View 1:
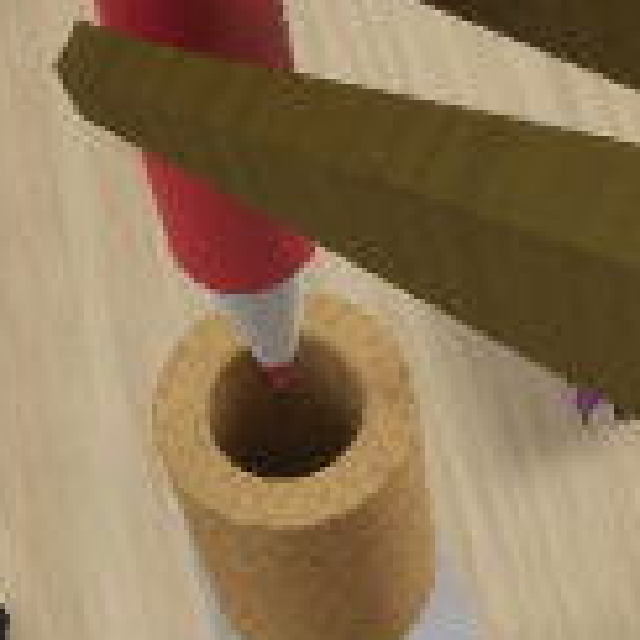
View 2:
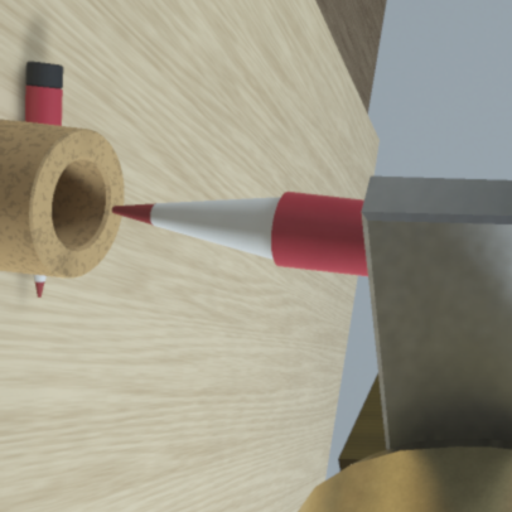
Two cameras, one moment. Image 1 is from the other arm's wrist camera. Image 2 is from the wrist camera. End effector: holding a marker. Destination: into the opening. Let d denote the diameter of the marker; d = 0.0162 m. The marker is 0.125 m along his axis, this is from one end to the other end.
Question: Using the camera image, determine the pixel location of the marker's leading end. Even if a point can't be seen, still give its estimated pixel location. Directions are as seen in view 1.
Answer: [283, 382]

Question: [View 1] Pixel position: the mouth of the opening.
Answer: [284, 405]

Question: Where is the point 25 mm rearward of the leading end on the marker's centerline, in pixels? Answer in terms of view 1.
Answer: [258, 280]

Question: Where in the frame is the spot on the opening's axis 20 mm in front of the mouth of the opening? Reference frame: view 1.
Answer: [265, 329]

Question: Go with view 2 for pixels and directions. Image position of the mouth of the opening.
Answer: [83, 203]

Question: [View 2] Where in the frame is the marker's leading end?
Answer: [113, 209]

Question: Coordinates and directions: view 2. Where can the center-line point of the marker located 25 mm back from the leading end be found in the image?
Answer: [229, 222]

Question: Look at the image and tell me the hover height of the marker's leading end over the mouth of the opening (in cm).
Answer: 0.71

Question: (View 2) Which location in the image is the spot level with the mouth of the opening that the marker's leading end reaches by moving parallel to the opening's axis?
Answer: [81, 205]

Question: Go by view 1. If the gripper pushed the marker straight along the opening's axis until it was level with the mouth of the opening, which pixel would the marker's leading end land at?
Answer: [289, 408]

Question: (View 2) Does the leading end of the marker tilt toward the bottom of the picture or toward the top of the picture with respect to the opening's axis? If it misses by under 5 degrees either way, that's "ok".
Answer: ok

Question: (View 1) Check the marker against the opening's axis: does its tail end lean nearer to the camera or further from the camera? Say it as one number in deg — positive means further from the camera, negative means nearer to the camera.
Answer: 0
